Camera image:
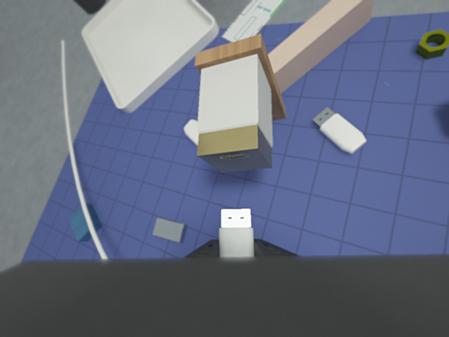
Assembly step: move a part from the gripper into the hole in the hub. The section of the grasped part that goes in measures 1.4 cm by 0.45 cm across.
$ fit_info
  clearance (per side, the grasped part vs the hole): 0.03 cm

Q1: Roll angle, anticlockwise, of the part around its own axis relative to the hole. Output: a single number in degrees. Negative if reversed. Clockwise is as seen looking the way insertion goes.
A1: -24
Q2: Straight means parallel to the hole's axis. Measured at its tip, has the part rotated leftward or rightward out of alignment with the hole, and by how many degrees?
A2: Leftward, 2°
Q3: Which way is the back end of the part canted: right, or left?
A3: It's canted right.
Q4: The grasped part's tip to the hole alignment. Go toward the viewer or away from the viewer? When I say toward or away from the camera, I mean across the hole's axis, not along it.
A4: toward
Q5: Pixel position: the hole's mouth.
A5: (234, 157)
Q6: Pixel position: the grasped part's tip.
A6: (235, 209)
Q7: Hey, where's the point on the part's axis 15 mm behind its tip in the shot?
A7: (236, 240)
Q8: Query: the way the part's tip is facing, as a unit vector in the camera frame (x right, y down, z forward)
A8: [-0.01, -0.96, 0.29]
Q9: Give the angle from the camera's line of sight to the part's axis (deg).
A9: 83
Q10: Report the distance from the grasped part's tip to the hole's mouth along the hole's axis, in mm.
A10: 27.4
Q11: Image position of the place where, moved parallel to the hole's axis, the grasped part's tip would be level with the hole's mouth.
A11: (236, 159)
